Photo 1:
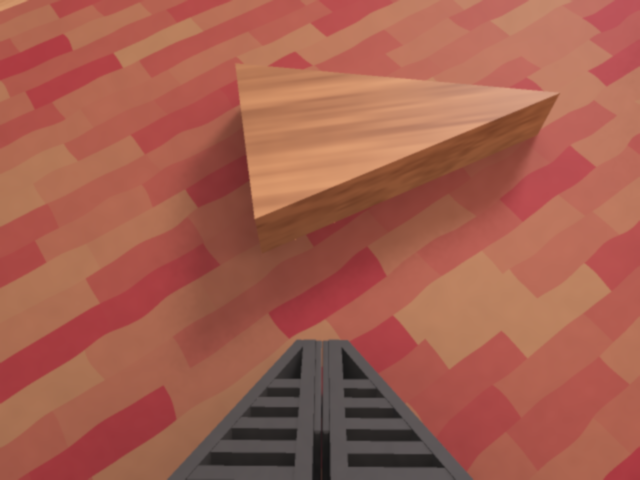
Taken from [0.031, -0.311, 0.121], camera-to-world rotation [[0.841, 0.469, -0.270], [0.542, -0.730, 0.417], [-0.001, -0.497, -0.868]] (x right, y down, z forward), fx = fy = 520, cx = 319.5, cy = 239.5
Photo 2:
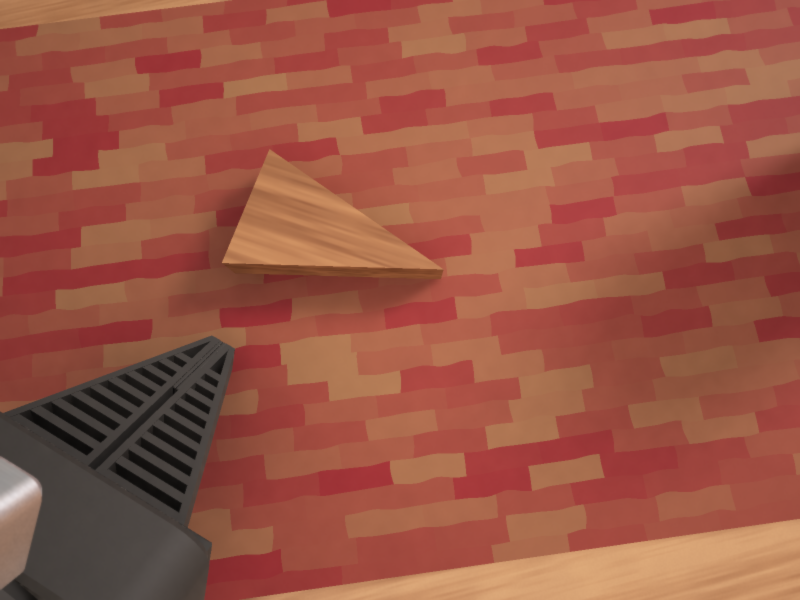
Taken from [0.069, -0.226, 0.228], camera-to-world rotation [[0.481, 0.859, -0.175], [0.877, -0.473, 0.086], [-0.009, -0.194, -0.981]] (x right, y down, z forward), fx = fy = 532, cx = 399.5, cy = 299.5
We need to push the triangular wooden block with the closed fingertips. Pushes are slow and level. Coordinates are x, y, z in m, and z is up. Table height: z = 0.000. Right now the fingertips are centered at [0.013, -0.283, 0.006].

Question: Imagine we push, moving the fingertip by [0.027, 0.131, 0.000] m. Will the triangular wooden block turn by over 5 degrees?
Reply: No.
